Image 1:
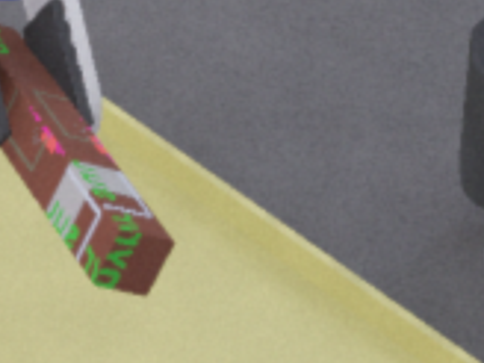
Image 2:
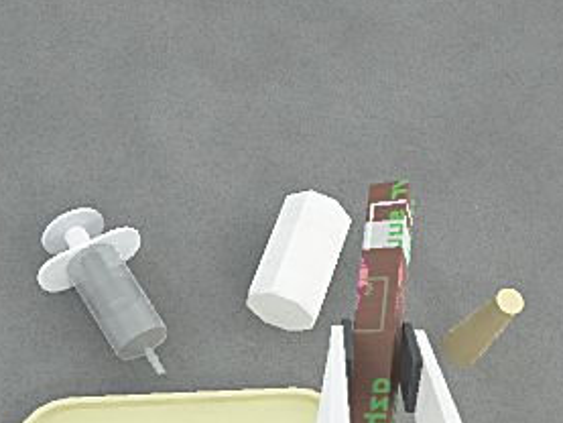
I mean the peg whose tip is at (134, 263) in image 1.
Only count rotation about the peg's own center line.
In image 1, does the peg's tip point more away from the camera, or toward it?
toward
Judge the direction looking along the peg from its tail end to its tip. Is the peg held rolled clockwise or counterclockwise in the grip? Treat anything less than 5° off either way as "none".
counterclockwise
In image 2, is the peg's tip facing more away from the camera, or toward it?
away
